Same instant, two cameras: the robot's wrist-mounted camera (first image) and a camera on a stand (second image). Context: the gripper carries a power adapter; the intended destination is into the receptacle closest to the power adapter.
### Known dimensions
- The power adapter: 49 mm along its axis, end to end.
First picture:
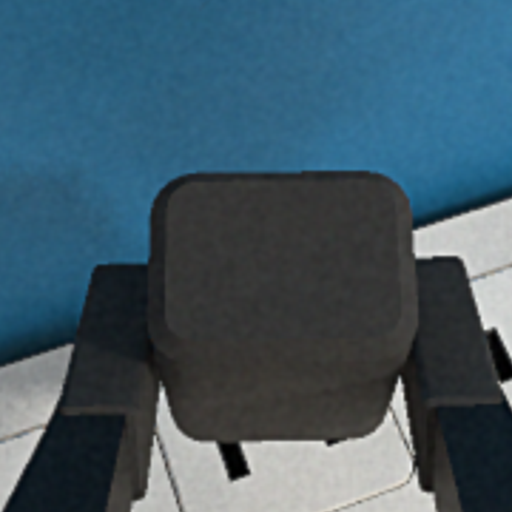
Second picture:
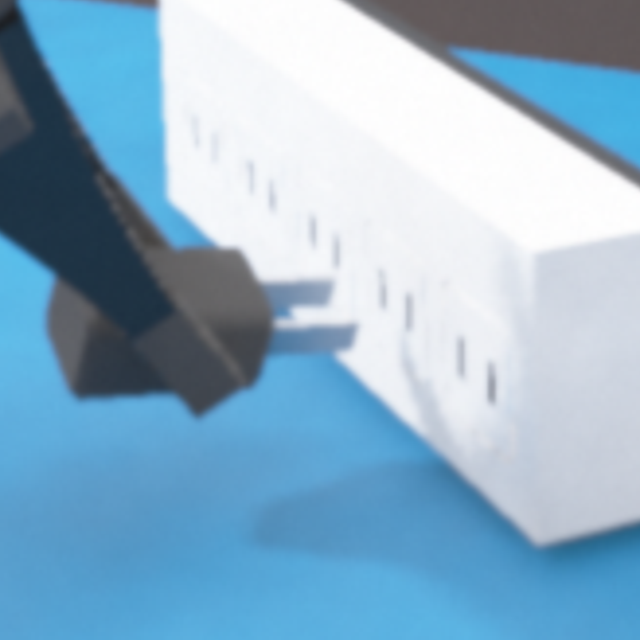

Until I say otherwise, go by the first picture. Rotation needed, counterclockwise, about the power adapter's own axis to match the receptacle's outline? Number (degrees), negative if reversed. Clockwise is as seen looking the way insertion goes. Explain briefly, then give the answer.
Across its leading end, its midline runs from (217, 403) to (336, 401)
Matched to the receptacle, that would run from (220, 423) to (332, 382)
So it's rolled about 19° clockwise
Final answer: 19
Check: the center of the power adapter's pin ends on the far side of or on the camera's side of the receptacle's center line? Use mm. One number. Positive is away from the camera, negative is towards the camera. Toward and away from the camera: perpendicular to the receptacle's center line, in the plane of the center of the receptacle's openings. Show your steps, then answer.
The first picture: leading end at (277, 402), receptacle at (279, 433)
The second picture: leading end at (345, 312), receptacle at (395, 301)
Let g be the gap along the axis, d the offset away from the first picture's camera, and s the offset to the right in the first picture
s ≈ 0.0 mm
In the first picture it looks 3.6 mm out along the axis: 0.38 g + 0.93 d = 3.6
In the second picture it looks 8.8 mm out along the axis: 0.94 g + 0.2 d + 0.26 s = 8.8
Solving: g = 9.4 mm, d = 0.1 mm
Final answer: 0.1
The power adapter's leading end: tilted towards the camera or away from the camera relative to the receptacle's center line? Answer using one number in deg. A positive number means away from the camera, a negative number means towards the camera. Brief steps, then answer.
Leading end at (277, 402)
30 mm back along its center line: (279, 326)
If it were straight, that would be at (270, 281)
The difference has a component of 43.7 px towards the camera
At about 9.01 px/mm, that's 43.7 / 9.01 = 4.9 mm
Its back end leans asin(4.9 / 30) = 9° that way, so its leading end points away from the camera
Final answer: 9
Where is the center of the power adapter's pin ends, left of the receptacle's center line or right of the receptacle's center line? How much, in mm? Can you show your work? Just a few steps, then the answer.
Leading end at (277, 402), receptacle at (279, 433)
Gap along the axis ≈ 9.3 mm
Pushed straight in, it lands at (278, 433)
Its miss has a component of 0.4 px left
Scale that way ≈ 8.01 px/mm
Offset = 0.4 / 8.01 = 0.0 mm
Final answer: 0.0 mm
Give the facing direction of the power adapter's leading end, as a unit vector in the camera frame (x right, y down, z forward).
[-0.03, 0.45, 0.89]
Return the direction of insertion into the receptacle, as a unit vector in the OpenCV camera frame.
[0.00, 0.59, 0.81]
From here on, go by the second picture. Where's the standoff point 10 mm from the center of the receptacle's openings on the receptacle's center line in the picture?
(341, 312)
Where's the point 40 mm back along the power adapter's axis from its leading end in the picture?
(120, 322)
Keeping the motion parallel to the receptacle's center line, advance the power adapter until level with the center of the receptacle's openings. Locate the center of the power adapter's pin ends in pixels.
(395, 301)
